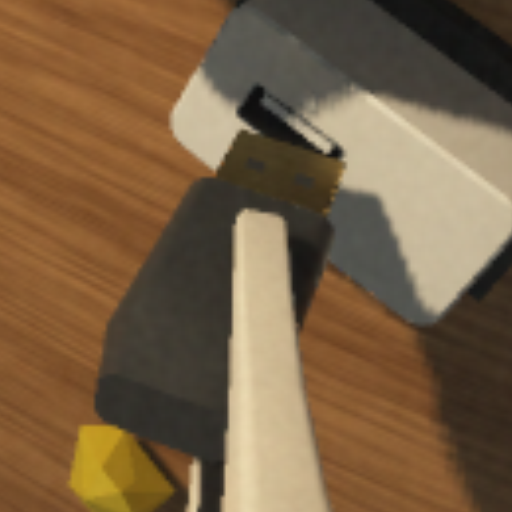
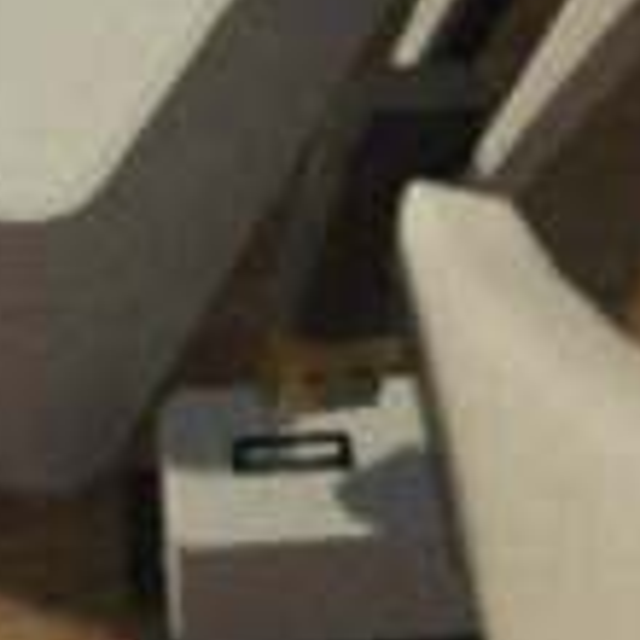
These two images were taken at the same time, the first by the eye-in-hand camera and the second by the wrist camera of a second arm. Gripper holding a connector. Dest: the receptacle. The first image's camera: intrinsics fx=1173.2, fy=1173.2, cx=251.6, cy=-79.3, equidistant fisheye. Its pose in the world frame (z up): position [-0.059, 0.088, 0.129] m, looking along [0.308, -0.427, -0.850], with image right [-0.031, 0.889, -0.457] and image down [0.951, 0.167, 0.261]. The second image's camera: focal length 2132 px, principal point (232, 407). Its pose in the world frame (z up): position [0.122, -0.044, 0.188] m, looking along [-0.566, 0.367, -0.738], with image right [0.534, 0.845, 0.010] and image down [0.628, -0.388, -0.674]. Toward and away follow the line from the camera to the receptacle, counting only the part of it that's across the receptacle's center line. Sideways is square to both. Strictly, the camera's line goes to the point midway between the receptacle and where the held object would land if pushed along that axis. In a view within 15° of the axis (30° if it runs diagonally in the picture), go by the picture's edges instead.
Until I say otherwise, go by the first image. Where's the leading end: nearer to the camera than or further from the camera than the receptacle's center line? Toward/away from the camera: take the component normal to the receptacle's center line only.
nearer
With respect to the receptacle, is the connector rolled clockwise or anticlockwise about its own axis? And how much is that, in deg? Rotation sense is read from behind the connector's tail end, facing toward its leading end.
anticlockwise, 15.5°
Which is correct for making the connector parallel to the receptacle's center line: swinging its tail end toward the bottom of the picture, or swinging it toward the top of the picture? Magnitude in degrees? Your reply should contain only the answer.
up, 11.5°
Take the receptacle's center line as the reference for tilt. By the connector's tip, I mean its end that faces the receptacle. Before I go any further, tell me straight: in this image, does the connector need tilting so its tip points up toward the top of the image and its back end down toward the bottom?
No
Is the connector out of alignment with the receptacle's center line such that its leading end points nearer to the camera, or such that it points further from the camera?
further
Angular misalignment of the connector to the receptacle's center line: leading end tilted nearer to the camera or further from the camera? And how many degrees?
further, 3.5°
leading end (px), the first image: (289, 160)
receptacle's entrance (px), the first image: (289, 132)
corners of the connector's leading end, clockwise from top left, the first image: (240, 126), (347, 161), (337, 194), (232, 159)
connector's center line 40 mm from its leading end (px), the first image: (163, 418)
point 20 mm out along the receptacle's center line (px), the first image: (202, 214)
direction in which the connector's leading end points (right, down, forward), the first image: [0.28, -0.36, 0.89]
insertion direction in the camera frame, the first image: [0.46, -0.26, 0.85]
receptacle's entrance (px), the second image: (292, 453)
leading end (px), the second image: (316, 399)
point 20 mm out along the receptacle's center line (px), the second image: (298, 317)
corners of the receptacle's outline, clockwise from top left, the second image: (229, 439), (348, 431), (355, 467), (234, 475)
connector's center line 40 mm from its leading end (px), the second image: (424, 87)
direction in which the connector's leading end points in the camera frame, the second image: [-0.21, 0.69, 0.69]
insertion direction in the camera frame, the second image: [-0.01, 0.67, 0.74]
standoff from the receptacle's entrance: 6.4 mm
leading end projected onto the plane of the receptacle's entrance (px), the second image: (314, 440)
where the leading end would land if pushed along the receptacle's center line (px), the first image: (313, 136)
